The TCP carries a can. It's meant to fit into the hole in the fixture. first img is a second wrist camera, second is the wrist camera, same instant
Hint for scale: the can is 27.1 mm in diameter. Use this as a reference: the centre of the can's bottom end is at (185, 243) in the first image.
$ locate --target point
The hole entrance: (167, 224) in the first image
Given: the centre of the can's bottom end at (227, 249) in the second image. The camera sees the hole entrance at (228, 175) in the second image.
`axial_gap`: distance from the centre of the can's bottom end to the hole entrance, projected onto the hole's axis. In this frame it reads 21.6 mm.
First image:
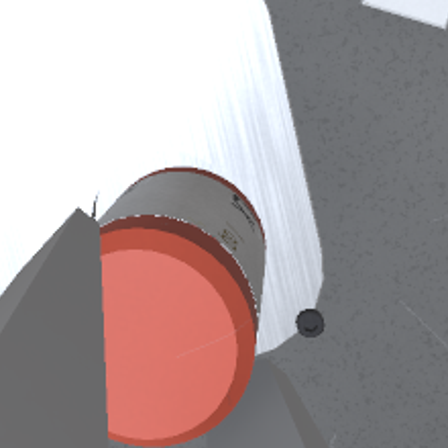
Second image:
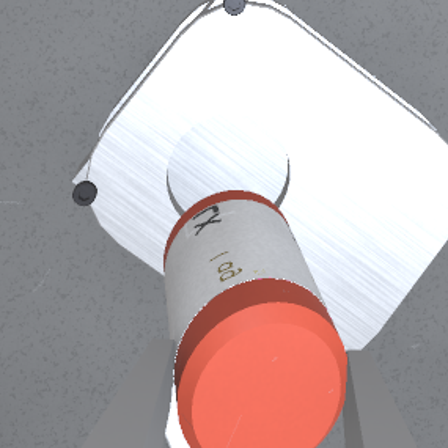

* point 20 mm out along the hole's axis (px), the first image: (159, 265)
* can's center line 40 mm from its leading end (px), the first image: (143, 337)
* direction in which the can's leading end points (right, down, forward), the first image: [0.16, -0.07, 0.98]
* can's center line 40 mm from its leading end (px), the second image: (265, 387)
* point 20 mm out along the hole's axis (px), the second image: (231, 215)
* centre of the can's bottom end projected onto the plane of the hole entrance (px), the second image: (225, 201)
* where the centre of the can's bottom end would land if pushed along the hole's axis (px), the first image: (190, 203)

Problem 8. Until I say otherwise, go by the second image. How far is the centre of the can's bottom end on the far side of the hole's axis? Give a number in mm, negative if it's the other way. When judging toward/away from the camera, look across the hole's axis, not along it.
+6

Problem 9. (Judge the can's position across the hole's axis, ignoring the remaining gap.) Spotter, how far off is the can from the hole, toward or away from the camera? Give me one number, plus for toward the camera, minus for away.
-6 mm

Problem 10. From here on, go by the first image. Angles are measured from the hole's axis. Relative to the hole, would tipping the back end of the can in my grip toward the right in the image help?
Yes

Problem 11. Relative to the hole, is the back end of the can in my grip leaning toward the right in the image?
No
